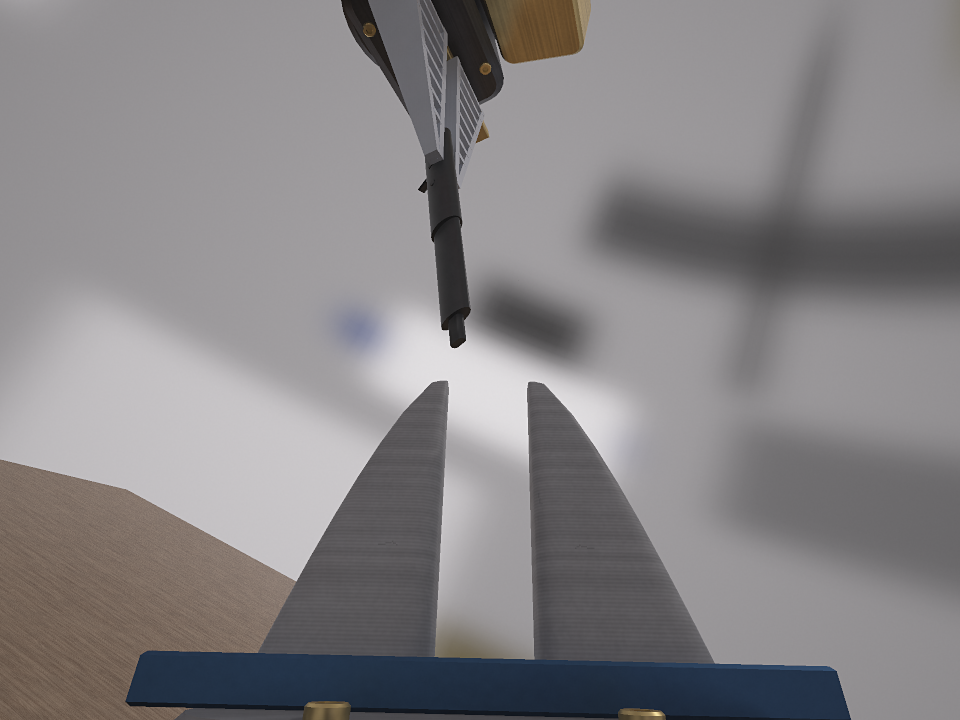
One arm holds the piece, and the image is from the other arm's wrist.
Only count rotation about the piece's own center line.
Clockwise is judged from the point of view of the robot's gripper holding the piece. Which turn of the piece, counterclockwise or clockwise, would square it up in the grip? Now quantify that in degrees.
29 deg counterclockwise
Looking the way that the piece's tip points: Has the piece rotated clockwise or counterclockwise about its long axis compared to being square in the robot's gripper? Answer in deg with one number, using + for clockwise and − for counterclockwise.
29
